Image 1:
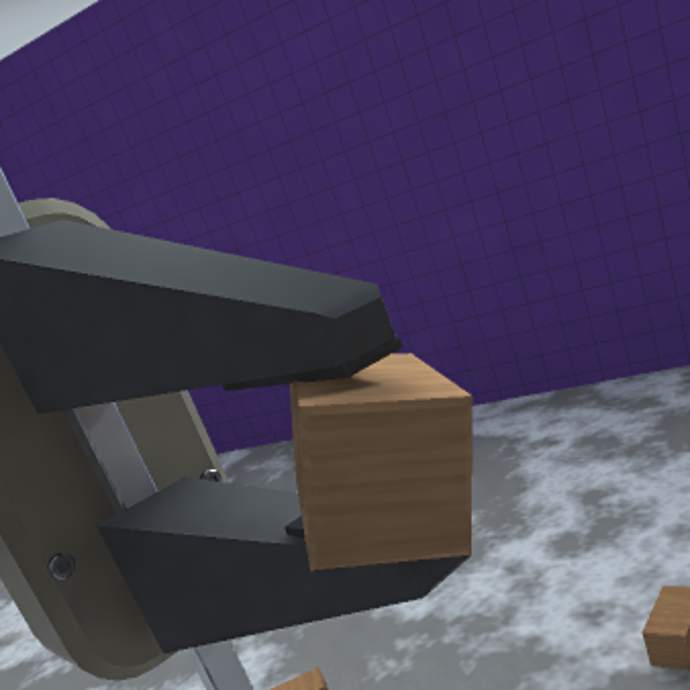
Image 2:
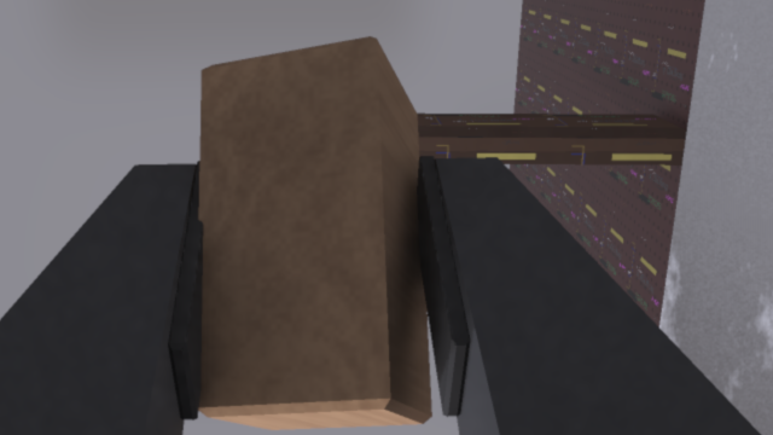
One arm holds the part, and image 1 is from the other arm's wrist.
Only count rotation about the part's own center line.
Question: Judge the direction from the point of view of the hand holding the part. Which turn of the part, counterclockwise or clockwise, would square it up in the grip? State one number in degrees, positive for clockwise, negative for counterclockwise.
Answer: 18

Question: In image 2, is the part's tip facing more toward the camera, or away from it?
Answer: Away

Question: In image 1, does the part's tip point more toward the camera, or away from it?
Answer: Toward

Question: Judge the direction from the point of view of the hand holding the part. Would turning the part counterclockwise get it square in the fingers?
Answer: No
